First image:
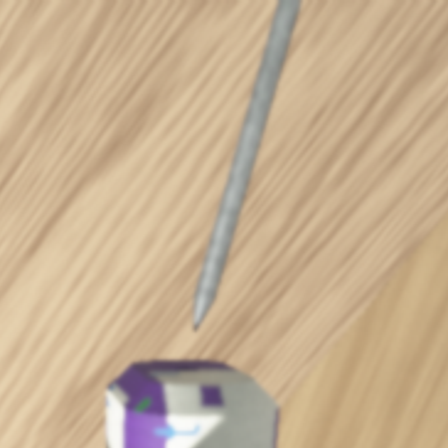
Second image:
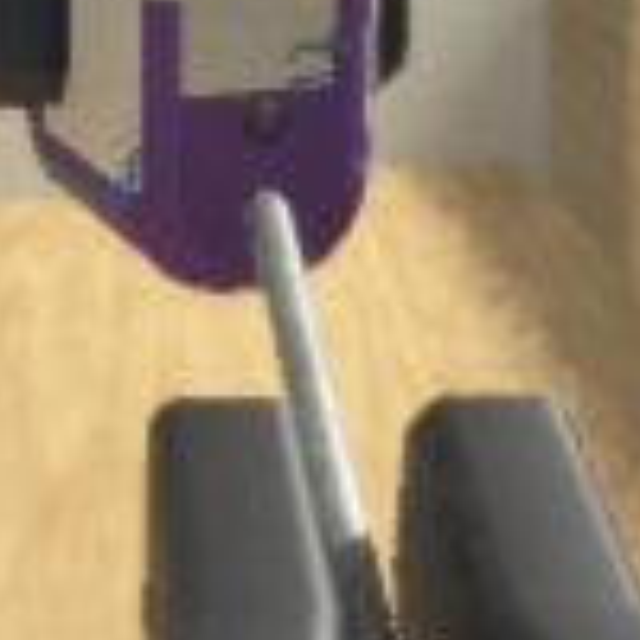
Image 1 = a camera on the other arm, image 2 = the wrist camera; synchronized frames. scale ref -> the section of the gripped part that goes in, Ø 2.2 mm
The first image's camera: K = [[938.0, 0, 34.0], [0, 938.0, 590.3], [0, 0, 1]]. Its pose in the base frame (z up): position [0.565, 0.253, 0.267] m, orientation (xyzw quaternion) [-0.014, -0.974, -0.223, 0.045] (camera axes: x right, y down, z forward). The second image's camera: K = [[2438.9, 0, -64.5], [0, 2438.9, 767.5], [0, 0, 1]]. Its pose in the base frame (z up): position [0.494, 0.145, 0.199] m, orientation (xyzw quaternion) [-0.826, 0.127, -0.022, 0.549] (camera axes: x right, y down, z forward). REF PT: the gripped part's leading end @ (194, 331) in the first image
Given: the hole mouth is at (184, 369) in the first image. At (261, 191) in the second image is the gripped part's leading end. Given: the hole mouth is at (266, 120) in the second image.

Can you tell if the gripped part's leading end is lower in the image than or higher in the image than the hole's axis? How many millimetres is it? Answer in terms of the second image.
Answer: 3.0 mm lower

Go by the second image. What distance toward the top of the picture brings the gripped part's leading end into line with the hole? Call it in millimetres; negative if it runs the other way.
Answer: 3.0

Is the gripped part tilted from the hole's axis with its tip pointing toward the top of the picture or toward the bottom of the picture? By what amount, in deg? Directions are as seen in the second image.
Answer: 6 deg up

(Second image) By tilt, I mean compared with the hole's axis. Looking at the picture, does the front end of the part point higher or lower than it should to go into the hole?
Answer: higher

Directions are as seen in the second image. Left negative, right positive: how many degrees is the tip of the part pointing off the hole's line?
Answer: 15°

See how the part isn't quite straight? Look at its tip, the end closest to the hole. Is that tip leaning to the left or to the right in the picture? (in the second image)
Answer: Right
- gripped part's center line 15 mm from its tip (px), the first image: (240, 174)
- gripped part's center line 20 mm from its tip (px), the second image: (298, 345)
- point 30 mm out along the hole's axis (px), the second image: (512, 270)
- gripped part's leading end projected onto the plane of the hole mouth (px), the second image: (240, 177)
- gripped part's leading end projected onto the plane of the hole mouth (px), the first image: (193, 364)

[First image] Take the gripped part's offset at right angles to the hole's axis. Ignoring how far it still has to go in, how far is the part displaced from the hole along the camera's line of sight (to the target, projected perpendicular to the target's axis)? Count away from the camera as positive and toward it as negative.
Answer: +3.2 mm

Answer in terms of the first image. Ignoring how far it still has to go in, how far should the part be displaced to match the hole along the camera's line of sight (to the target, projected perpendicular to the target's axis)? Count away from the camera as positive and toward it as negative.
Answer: -3.2 mm
